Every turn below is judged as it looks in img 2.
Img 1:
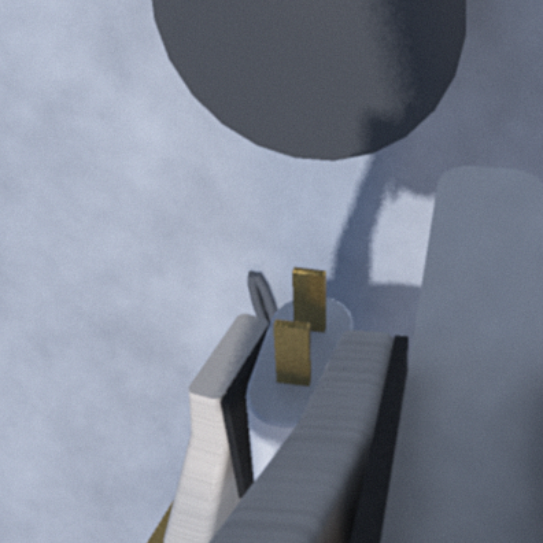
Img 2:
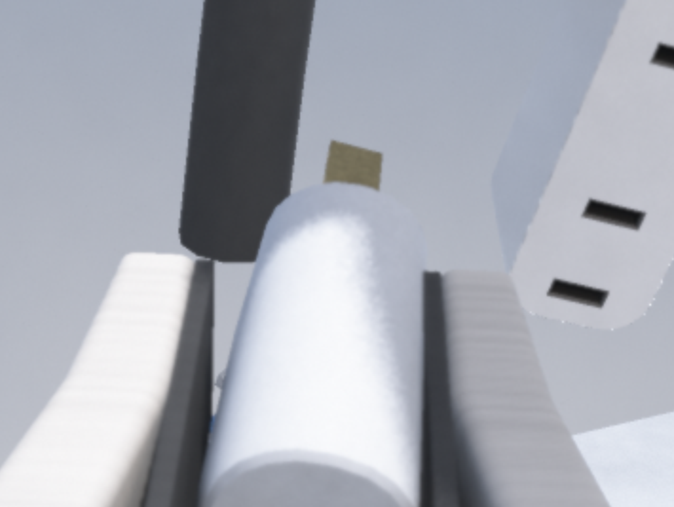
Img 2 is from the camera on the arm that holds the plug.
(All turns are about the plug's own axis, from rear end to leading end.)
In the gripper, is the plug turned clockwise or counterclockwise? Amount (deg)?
12 degrees clockwise

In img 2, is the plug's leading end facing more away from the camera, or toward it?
away

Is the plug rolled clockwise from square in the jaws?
yes
